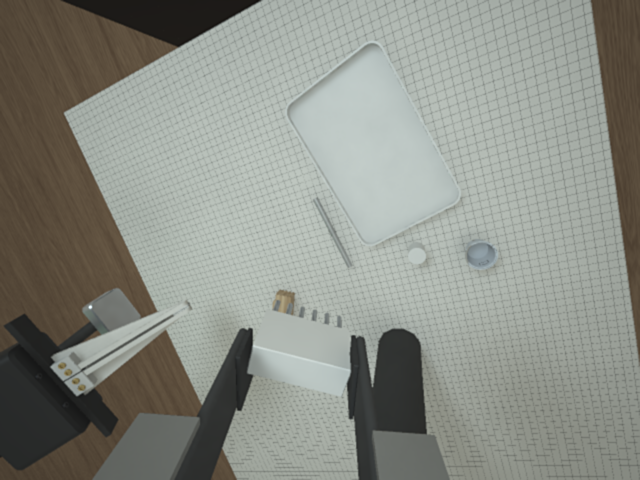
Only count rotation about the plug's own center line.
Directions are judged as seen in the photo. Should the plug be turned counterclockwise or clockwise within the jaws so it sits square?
Counterclockwise
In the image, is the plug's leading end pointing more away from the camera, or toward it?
Away
